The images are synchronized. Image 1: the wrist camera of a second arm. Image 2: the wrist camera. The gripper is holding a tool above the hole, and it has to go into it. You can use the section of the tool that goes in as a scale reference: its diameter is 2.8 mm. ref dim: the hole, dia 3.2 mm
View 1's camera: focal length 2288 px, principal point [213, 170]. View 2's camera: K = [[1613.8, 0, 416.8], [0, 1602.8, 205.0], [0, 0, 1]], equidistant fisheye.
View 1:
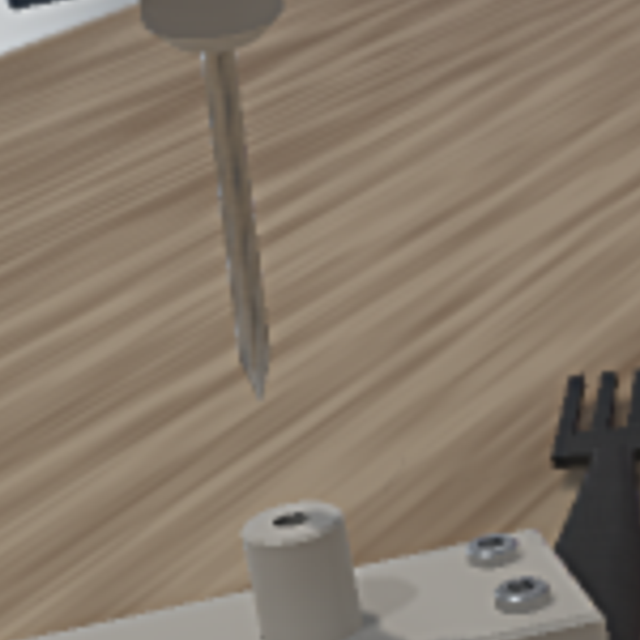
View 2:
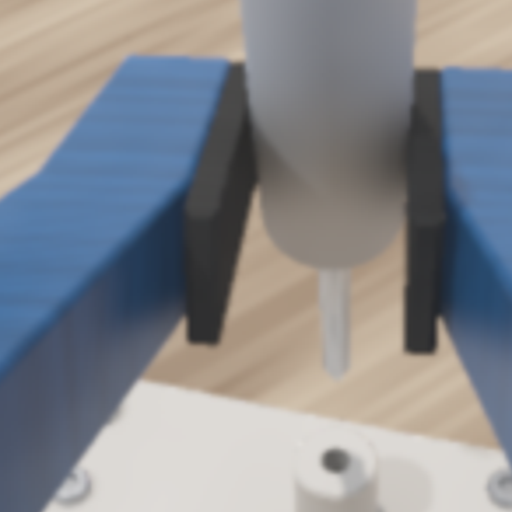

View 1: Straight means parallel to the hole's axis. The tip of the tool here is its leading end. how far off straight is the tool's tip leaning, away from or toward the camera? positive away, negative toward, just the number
+12.0°
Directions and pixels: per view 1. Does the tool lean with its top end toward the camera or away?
toward
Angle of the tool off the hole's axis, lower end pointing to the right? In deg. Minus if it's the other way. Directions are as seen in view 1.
-3.3
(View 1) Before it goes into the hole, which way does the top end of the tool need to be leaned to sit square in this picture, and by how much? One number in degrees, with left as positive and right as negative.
3.3°
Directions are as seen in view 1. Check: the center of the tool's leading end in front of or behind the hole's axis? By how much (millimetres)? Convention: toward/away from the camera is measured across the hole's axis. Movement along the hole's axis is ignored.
behind, 3.0 mm
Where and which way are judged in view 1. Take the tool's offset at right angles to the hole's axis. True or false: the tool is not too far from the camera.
False
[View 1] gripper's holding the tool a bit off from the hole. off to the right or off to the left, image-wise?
to the left
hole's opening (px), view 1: [291, 520]
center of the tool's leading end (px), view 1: [260, 399]
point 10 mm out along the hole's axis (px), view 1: [271, 409]
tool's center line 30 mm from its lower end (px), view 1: [220, 75]
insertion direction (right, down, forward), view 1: [0.18, 0.96, 0.20]
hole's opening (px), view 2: [335, 460]
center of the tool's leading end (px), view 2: [337, 379]
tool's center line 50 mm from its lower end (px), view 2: [330, 106]
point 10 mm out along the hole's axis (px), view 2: [335, 405]
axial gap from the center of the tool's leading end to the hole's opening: 10.2 mm
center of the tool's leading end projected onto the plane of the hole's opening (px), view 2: [337, 436]
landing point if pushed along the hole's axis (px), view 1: [280, 509]
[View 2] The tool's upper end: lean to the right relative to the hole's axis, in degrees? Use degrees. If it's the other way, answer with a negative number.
-0.6
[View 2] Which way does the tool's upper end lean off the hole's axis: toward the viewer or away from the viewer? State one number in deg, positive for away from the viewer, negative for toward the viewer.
-12.4
